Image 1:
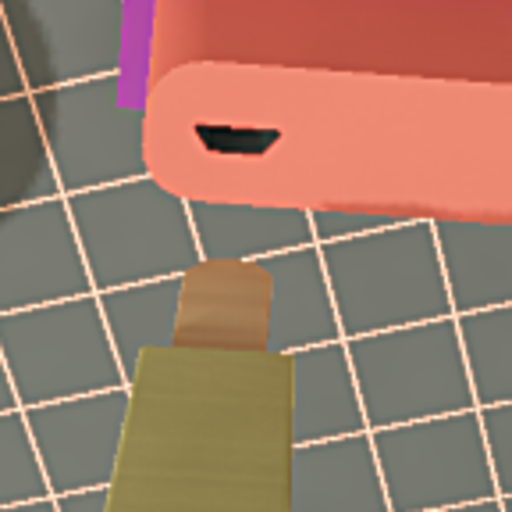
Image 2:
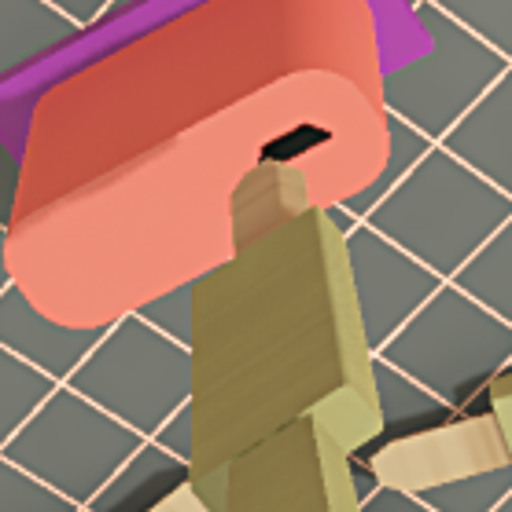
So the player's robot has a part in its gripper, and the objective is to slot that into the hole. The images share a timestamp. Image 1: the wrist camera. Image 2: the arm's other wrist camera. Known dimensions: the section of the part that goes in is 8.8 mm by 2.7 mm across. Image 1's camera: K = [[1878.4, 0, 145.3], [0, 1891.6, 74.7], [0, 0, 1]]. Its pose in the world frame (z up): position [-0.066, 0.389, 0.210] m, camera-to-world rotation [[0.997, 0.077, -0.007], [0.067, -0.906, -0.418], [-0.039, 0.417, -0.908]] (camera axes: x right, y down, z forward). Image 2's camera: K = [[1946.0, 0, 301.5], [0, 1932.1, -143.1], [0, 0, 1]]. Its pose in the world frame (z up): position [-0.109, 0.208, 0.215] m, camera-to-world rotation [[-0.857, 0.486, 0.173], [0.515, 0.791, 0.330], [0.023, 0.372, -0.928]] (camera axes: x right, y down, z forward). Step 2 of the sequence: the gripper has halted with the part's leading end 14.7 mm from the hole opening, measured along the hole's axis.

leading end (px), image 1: [230, 266]
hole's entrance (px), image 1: [236, 140]
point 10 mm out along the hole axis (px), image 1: [237, 185]
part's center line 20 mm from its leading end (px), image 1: [215, 383]
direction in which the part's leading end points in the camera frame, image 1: [0.11, -0.44, 0.89]
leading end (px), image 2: [259, 171]
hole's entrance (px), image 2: [290, 145]
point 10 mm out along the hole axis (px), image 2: [291, 194]
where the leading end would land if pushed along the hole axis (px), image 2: [259, 99]
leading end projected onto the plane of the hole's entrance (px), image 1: [230, 195]

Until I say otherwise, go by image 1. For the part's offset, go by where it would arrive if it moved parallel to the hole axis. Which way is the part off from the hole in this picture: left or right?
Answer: left

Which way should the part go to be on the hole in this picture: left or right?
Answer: right

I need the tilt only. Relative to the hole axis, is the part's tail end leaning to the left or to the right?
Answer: left

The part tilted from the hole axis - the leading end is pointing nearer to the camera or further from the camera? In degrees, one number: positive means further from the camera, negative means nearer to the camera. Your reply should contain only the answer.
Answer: -1

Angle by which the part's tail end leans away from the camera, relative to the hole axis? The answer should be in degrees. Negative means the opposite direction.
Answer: 1

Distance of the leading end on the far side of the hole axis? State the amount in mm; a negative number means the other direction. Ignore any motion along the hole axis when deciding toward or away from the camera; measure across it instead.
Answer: 6.5

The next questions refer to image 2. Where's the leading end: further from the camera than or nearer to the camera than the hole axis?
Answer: nearer

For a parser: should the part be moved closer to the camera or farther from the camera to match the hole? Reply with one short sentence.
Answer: It should be moved farther from the camera.
